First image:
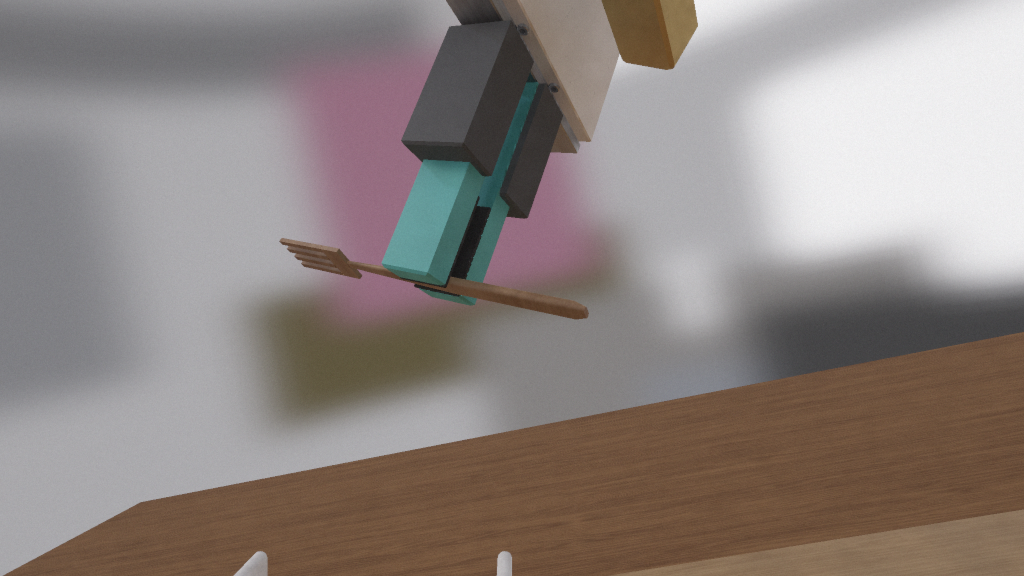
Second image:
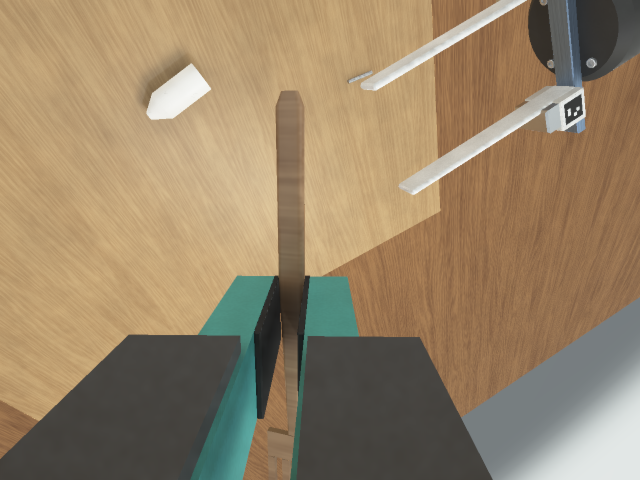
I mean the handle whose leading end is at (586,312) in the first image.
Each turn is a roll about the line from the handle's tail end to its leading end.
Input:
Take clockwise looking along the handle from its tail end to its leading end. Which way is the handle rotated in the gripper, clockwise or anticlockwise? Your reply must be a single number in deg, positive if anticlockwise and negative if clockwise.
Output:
16
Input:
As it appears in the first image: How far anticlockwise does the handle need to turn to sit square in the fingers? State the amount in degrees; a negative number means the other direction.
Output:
16
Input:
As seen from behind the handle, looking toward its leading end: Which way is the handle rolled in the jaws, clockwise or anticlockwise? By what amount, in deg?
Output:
Anticlockwise, 16 degrees
